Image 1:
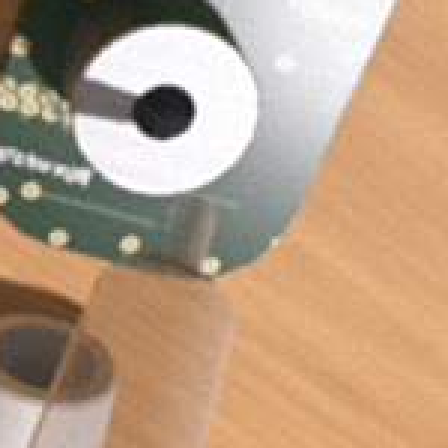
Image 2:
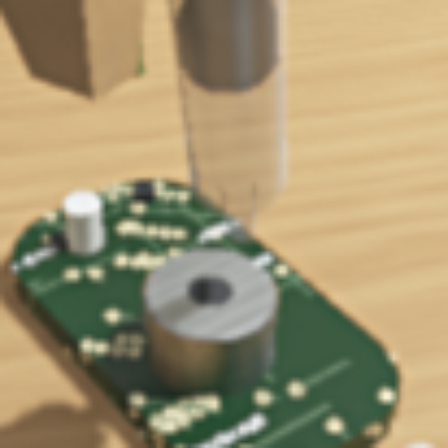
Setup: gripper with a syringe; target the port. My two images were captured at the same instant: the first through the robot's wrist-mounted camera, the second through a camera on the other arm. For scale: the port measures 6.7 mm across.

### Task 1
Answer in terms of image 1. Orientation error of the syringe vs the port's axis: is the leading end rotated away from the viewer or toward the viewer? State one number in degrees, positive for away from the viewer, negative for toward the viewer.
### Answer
-2
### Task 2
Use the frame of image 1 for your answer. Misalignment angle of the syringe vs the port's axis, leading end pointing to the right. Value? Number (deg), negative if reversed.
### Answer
+22
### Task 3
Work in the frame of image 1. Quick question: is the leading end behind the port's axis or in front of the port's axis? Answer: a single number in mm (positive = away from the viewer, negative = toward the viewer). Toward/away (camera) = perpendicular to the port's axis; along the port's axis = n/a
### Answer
+4.3
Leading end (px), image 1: (194, 211)
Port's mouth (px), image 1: (164, 112)
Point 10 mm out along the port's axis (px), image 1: (179, 158)
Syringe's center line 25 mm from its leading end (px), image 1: (130, 405)
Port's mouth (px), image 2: (210, 290)
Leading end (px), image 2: (242, 229)
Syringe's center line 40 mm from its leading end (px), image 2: (228, 48)
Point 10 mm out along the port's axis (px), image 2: (211, 236)
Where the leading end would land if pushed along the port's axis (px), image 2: (239, 298)
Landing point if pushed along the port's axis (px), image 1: (174, 150)
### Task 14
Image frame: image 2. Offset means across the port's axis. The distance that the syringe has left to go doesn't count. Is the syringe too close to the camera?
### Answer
Yes.
